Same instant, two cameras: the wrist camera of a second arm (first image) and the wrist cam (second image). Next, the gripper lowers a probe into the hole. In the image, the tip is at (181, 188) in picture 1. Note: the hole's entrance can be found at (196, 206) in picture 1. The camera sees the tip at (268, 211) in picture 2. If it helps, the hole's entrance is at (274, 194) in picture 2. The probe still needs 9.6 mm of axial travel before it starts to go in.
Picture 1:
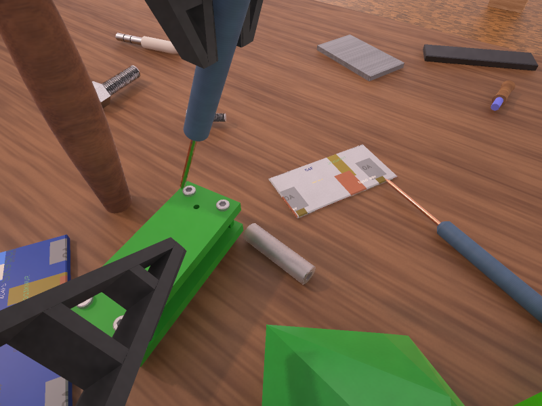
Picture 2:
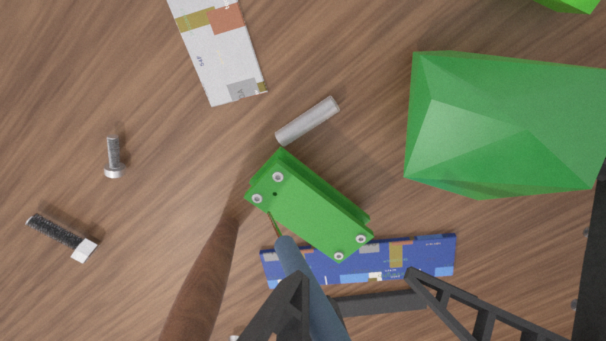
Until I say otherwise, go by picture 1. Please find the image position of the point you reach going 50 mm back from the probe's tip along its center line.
(201, 112)

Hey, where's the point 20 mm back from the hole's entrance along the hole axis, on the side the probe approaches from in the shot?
(188, 173)

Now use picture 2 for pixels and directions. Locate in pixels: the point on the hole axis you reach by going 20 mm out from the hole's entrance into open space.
(269, 216)

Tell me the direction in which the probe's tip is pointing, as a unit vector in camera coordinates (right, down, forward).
[-0.27, -0.21, 0.94]

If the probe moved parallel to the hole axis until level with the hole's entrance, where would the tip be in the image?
(270, 200)

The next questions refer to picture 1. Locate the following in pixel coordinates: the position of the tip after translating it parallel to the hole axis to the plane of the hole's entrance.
(185, 204)

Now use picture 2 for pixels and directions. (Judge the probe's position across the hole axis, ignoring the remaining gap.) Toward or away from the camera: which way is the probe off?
Away from the camera

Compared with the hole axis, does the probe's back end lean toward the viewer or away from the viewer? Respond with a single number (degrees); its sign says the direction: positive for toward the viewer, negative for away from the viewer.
21

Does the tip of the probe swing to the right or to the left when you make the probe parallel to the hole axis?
Right

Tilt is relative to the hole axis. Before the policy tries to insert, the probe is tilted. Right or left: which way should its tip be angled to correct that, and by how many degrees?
Right, 14 degrees
